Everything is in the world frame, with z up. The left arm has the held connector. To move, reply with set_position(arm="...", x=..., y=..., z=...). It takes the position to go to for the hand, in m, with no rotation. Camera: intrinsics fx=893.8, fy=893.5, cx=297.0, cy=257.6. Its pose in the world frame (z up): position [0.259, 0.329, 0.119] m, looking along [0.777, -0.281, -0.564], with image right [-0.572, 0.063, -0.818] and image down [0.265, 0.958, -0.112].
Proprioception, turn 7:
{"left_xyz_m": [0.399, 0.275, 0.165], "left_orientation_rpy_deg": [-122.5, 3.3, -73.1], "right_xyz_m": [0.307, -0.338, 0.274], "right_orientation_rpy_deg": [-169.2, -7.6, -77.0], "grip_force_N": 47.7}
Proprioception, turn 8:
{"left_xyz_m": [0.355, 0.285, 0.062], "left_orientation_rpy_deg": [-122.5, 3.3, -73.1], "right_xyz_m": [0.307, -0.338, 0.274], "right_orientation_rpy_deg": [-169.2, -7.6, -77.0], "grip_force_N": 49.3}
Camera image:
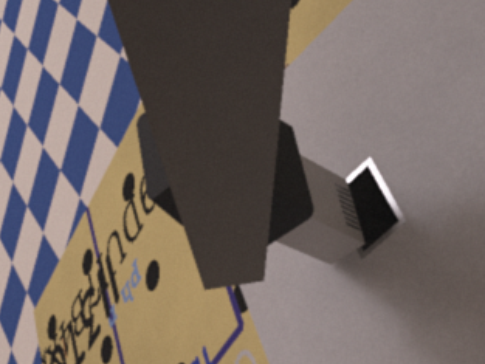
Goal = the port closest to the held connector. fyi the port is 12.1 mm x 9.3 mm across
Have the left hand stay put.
set_position(arm="left", x=0.355, y=0.285, z=0.062)
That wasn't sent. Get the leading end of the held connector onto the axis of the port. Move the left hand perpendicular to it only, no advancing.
set_position(arm="left", x=0.351, y=0.284, z=0.061)
